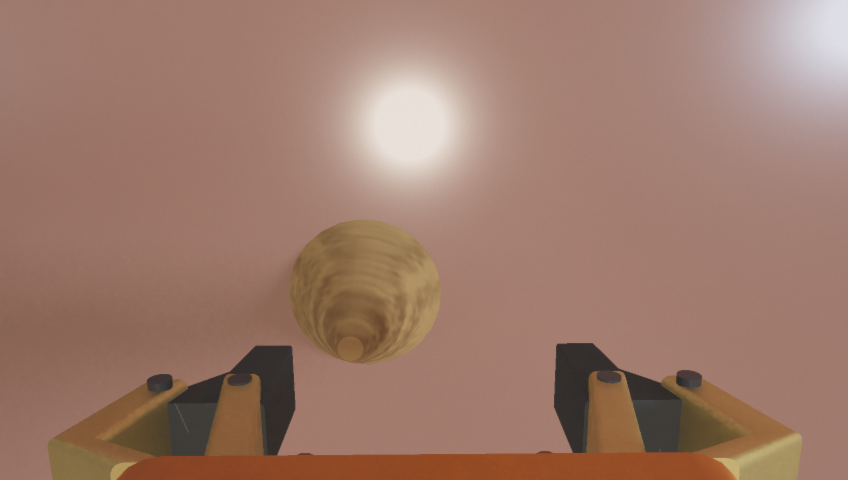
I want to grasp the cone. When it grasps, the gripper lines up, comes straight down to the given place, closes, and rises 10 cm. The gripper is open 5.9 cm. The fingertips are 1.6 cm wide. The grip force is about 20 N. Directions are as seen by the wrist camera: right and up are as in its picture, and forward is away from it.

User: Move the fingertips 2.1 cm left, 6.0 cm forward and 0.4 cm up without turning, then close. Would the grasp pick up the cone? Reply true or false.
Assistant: true

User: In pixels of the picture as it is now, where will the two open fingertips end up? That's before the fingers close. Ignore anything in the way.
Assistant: [263, 325] and [450, 323]

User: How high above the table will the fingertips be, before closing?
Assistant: 3.3 cm

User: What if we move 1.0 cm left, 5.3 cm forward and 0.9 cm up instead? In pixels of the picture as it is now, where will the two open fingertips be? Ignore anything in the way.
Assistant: [294, 313] and [488, 312]

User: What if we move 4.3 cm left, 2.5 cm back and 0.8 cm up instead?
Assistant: [38, 364] and [351, 361]

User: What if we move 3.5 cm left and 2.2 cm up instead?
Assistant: [140, 280] and [401, 278]

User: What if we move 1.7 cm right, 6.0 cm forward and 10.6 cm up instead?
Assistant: [386, 2] and [573, 0]

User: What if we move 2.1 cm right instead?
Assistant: [386, 378] and [647, 376]

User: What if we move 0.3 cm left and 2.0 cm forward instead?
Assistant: [298, 362] and [529, 360]

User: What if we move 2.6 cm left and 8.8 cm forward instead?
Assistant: [269, 326] and [434, 325]
